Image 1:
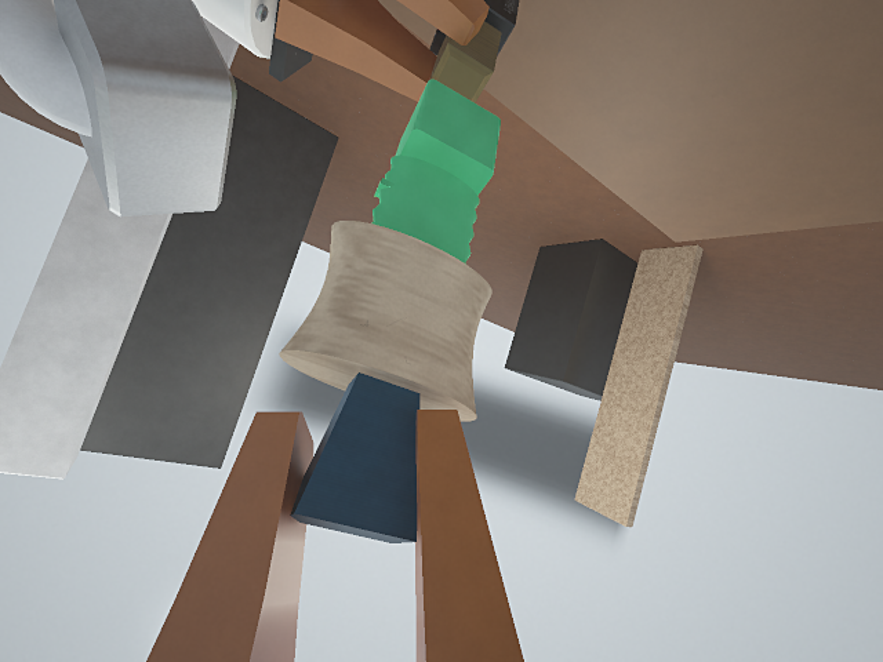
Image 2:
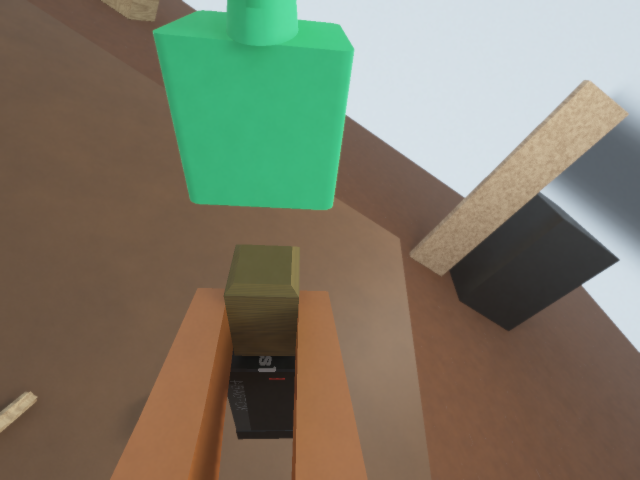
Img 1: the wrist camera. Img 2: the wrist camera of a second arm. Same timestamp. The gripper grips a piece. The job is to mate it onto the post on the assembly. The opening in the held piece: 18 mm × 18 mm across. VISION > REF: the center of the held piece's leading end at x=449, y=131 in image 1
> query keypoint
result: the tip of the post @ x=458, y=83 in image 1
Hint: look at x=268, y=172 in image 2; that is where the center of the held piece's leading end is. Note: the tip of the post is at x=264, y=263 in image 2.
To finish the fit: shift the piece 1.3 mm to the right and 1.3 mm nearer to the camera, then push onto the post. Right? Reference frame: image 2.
Not yet. That move goes the wrong way. Move the piece 1.3 mm to the left and 1.3 mm nearer to the camera. Then guide it straight on.
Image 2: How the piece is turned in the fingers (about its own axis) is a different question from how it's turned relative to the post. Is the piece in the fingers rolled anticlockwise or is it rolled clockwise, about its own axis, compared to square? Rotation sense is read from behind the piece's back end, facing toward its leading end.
clockwise
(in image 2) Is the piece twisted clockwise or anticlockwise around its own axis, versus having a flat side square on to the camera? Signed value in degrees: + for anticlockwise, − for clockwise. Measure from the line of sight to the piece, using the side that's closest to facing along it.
-5
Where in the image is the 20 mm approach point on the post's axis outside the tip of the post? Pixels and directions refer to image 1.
x=448, y=118
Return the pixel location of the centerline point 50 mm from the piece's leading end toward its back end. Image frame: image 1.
x=418, y=254
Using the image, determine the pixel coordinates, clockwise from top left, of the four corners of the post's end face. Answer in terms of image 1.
x=449, y=55, x=484, y=76, x=465, y=109, x=432, y=90
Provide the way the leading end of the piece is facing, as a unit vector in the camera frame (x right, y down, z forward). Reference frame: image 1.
[0.16, -0.84, 0.52]
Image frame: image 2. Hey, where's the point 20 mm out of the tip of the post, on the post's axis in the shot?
x=262, y=192
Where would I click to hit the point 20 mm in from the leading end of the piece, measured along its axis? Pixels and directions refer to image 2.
x=265, y=54
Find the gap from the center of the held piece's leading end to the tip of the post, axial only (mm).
23.9 mm
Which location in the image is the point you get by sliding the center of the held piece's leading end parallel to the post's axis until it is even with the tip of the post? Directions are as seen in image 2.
x=270, y=259
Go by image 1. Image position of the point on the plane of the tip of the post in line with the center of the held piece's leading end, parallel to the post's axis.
x=460, y=89
